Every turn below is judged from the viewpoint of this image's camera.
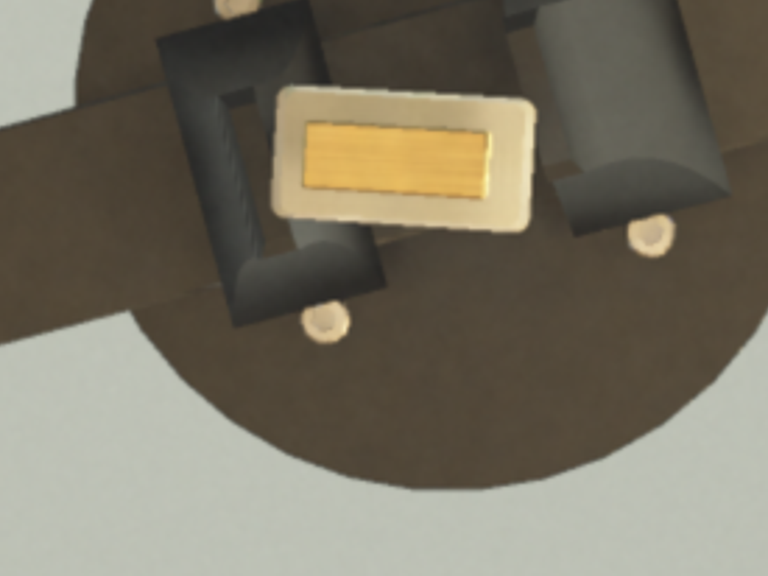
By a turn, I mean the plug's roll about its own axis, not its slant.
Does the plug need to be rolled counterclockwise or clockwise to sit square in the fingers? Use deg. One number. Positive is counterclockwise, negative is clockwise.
+18.6

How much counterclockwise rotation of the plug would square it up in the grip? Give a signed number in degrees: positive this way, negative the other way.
+18.6
